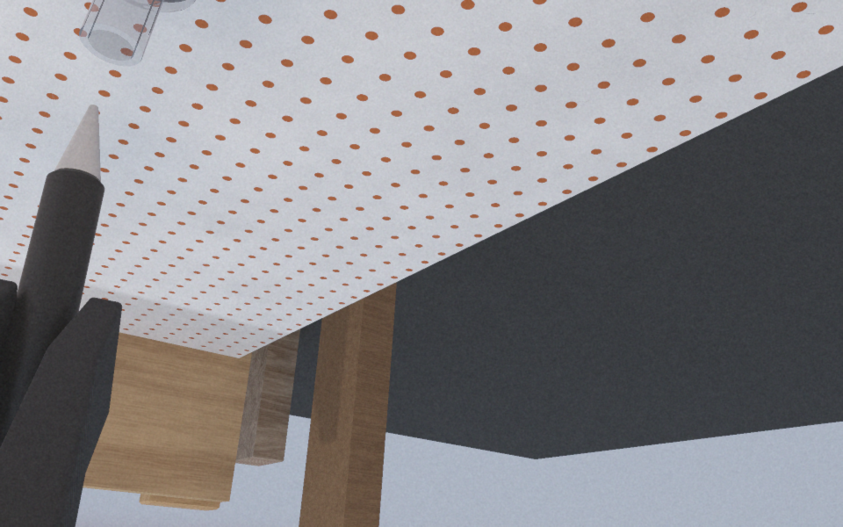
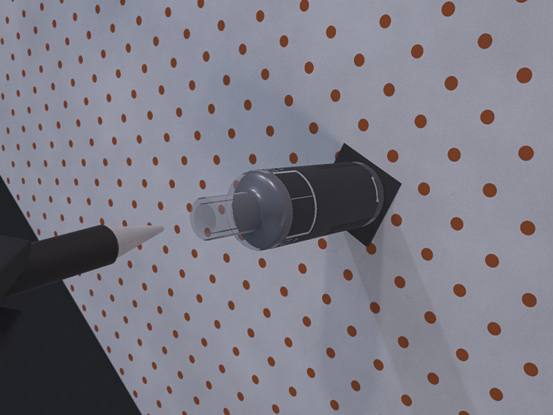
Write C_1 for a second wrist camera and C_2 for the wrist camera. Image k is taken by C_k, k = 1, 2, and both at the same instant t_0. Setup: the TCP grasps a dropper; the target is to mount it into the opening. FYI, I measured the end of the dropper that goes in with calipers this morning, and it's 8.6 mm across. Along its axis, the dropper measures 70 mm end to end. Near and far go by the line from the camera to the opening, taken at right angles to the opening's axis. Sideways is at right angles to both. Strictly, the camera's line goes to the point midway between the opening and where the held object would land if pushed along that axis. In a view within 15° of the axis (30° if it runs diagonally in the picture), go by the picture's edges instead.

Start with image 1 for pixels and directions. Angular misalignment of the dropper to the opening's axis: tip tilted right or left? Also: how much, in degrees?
6 deg left
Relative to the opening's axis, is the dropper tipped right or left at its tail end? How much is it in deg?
6 deg right
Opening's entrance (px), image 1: (111, 45)
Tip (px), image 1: (93, 106)
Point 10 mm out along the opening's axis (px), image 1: (96, 83)
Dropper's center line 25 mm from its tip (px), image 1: (67, 218)
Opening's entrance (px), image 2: (204, 219)
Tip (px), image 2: (162, 228)
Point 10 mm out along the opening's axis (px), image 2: (178, 223)
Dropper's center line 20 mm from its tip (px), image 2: (97, 246)
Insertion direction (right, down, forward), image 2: [0.64, -0.10, 0.76]
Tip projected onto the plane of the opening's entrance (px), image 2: (202, 221)
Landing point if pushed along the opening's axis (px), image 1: (116, 48)
